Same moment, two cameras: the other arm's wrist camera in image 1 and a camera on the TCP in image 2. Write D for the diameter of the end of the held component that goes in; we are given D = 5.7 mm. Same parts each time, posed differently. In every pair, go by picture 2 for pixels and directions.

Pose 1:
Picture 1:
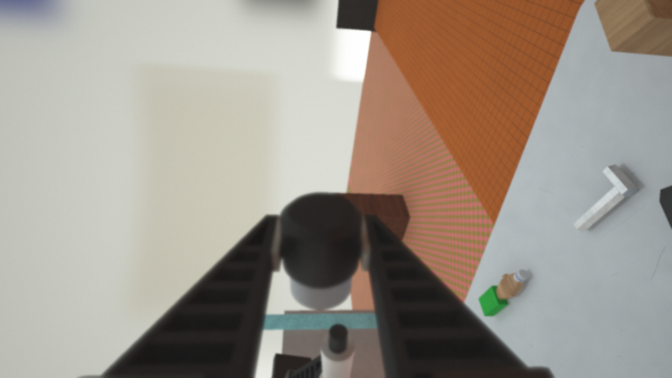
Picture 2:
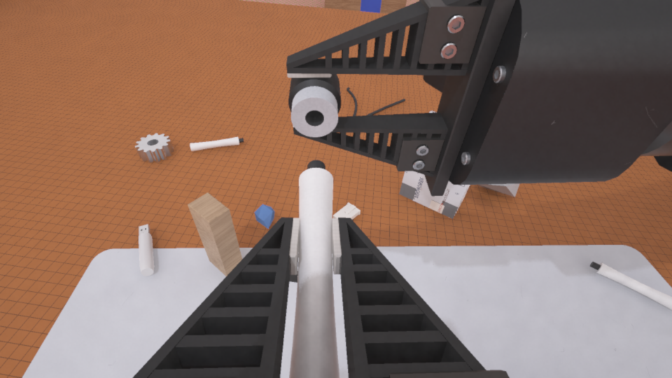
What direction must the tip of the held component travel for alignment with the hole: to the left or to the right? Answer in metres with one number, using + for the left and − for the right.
0.0007
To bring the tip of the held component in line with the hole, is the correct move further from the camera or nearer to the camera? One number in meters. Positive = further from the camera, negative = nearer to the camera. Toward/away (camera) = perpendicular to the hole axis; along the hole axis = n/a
-0.0051
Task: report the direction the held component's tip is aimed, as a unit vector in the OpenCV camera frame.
[-0.04, -0.72, 0.69]

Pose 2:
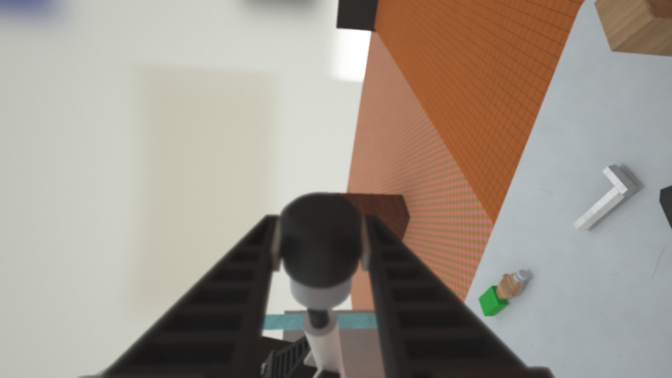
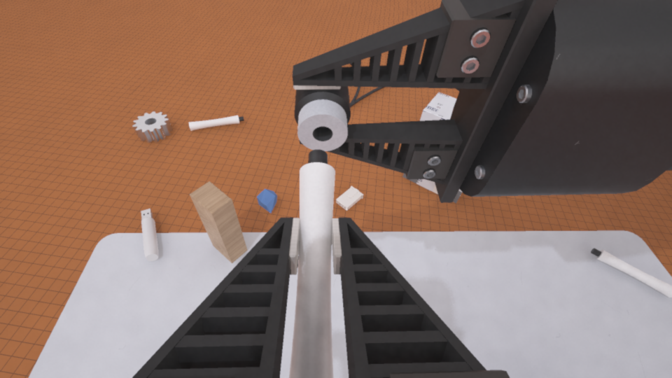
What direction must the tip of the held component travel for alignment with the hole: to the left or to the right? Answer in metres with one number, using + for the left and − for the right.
-0.0015
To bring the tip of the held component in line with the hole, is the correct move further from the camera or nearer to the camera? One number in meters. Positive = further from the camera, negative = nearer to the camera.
0.0012
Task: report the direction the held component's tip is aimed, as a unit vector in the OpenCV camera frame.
[0.00, -0.87, 0.49]

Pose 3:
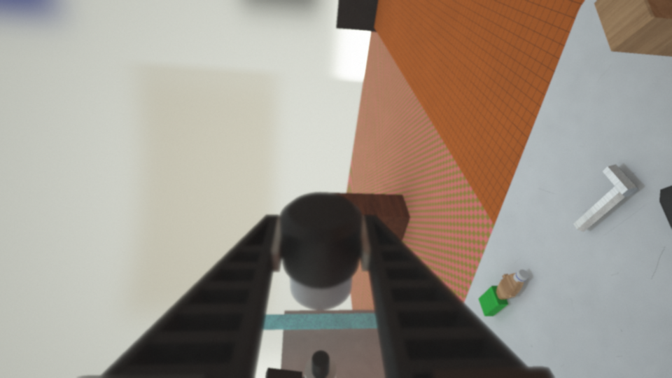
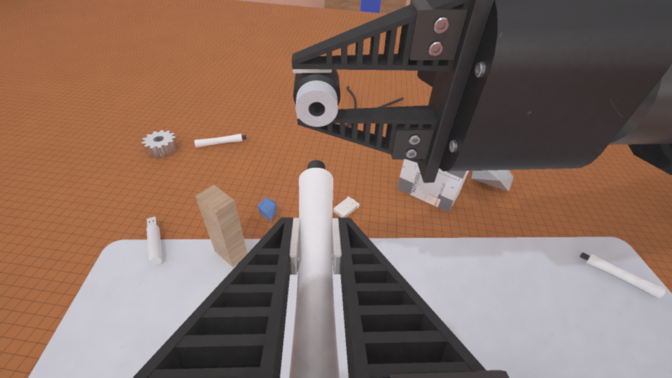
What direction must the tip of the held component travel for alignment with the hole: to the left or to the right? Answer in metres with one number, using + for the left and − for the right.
0.0000
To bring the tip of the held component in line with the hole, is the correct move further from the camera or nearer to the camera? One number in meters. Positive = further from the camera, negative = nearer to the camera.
0.0000
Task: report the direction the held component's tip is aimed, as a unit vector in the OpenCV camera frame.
[-0.04, -0.72, 0.69]

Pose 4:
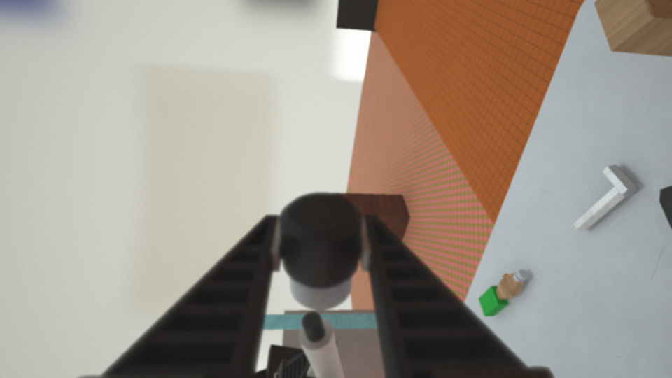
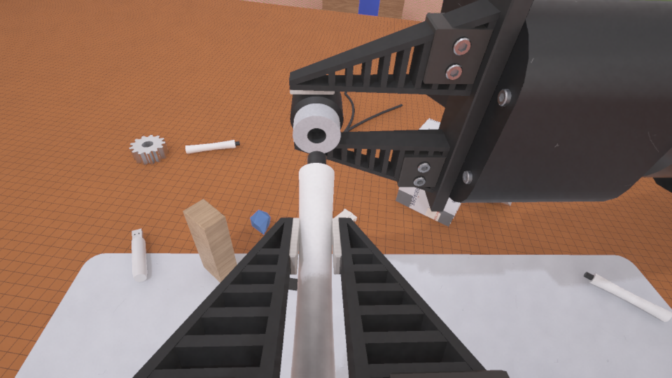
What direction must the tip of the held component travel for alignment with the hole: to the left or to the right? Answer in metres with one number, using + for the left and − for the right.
0.0001
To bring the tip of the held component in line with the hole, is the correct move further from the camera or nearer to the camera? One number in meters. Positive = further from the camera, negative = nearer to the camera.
0.0027
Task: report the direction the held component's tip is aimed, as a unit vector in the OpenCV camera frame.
[-0.02, -0.85, 0.53]

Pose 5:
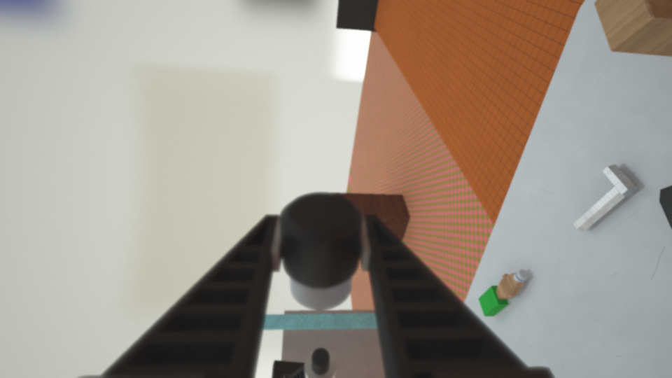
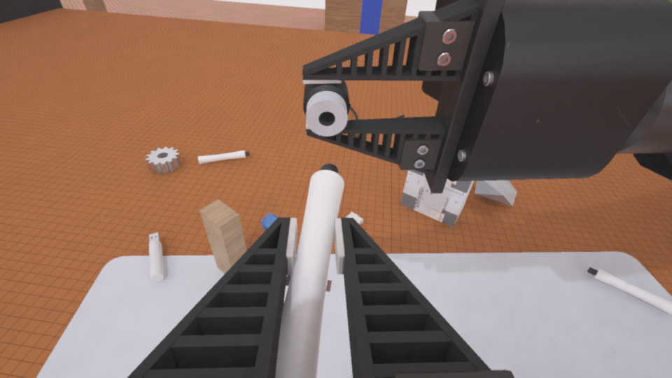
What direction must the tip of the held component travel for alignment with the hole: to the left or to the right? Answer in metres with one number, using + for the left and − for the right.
0.0003
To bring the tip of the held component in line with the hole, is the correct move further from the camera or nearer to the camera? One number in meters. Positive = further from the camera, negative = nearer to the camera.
0.0000
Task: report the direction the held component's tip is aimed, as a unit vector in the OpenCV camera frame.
[0.11, -0.67, 0.73]

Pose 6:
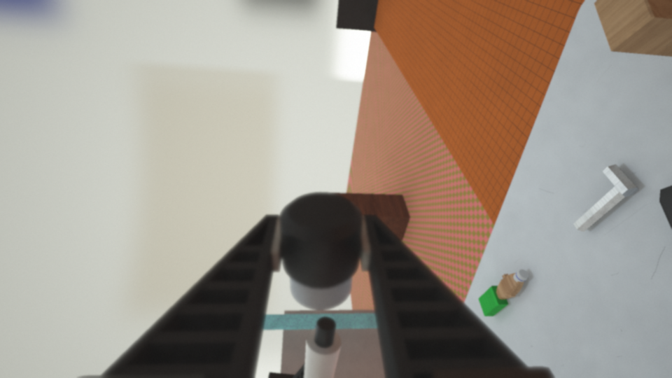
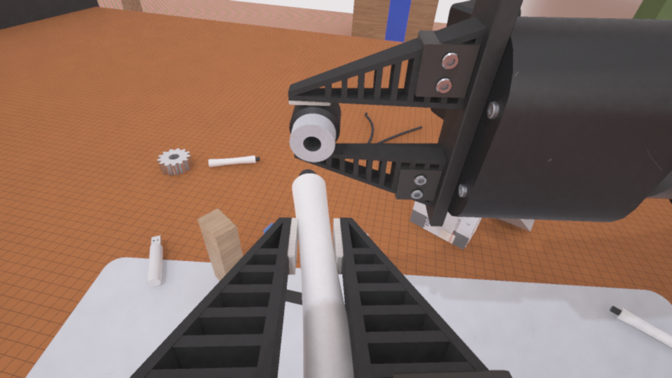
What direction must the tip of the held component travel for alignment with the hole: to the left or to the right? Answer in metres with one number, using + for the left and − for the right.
0.0003
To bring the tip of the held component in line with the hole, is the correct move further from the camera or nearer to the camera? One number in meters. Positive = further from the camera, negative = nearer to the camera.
-0.0016
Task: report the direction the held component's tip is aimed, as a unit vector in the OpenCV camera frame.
[-0.14, -0.59, 0.80]
